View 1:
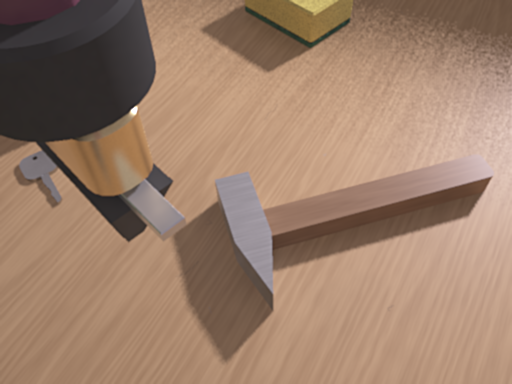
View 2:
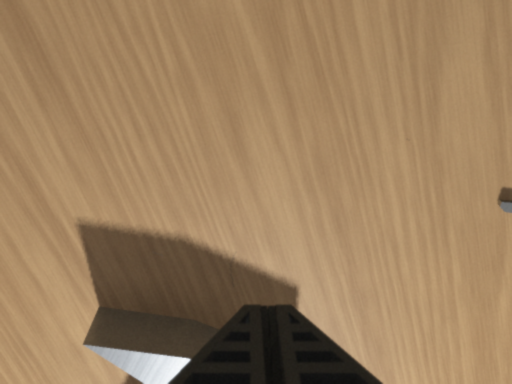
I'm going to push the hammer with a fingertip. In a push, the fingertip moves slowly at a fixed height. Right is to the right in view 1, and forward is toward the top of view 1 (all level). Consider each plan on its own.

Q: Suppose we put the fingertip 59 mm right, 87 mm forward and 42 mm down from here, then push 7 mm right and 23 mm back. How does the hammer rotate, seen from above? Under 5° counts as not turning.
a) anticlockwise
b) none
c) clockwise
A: b

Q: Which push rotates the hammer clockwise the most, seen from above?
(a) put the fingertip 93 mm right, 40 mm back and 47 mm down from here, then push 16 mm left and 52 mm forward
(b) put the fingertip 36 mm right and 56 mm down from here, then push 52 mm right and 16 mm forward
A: (a)

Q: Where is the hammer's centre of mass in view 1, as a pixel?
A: [261, 225]

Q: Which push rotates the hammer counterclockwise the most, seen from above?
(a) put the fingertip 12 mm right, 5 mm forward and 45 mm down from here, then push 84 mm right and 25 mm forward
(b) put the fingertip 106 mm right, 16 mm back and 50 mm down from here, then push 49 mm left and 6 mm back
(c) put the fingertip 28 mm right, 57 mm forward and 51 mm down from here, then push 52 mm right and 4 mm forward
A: (a)

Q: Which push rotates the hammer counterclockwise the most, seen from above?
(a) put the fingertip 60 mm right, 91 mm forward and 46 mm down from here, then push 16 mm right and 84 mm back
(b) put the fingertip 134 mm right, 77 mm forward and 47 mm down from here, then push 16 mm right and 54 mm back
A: (a)
